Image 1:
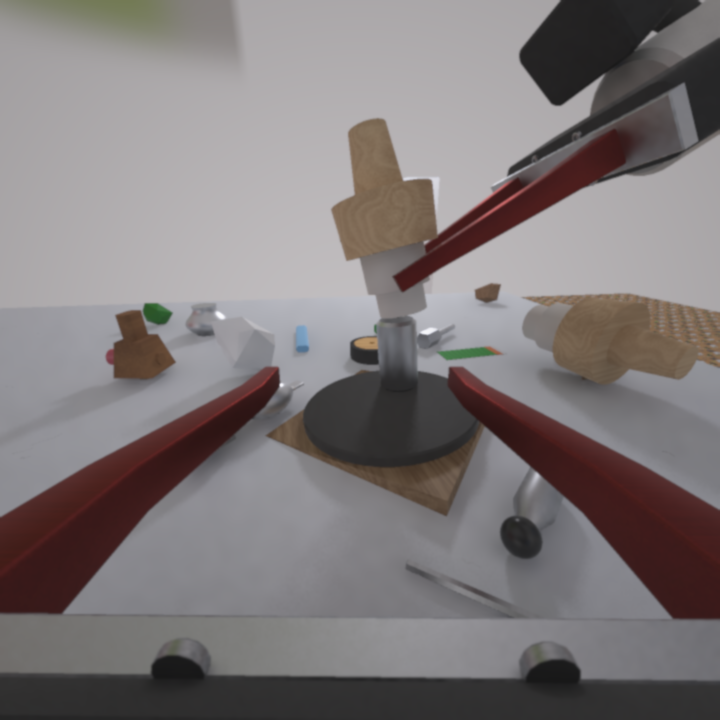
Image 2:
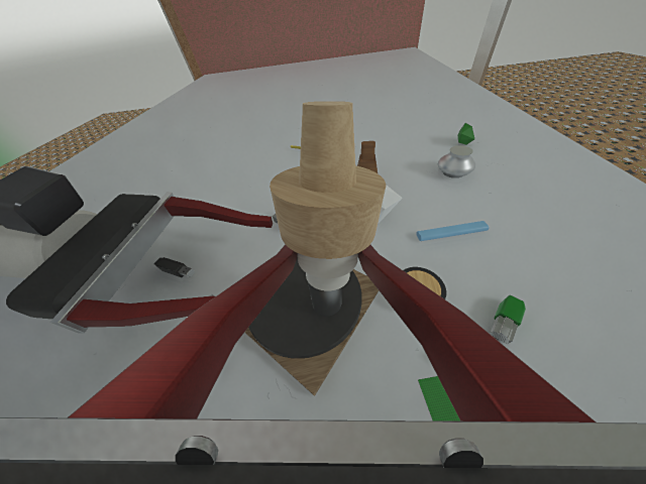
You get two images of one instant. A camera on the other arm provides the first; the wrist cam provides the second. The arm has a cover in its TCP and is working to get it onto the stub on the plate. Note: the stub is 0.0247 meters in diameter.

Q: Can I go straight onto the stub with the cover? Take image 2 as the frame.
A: Not yet. Swing the cover's tail end 4° left and 8° to the near side, pivoting on its leading end. Move the cover 2.7 mm left and 5.6 mm to the far side. Then guide it straight on.
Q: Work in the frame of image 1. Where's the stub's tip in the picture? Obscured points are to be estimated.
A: [395, 319]
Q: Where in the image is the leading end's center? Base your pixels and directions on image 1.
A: [403, 311]
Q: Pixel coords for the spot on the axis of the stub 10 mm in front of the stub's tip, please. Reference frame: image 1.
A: [395, 302]
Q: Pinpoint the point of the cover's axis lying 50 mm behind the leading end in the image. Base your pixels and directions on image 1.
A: [386, 226]
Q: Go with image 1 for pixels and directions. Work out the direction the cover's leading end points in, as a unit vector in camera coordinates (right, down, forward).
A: [0.24, 0.93, 0.30]
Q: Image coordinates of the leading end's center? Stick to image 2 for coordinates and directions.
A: [327, 274]
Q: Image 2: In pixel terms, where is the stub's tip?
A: [323, 271]
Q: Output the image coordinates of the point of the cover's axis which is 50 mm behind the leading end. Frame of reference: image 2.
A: [327, 208]
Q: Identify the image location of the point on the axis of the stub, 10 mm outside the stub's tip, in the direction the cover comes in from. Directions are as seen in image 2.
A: [322, 261]
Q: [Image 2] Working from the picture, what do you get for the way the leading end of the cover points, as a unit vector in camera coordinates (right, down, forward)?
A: [0.01, 0.81, 0.58]
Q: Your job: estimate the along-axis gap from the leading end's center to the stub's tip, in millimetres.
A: 3.4 mm
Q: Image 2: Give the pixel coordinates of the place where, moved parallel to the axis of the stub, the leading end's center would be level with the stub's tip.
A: [328, 277]
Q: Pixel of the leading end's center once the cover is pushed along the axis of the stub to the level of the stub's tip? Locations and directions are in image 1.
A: [403, 317]
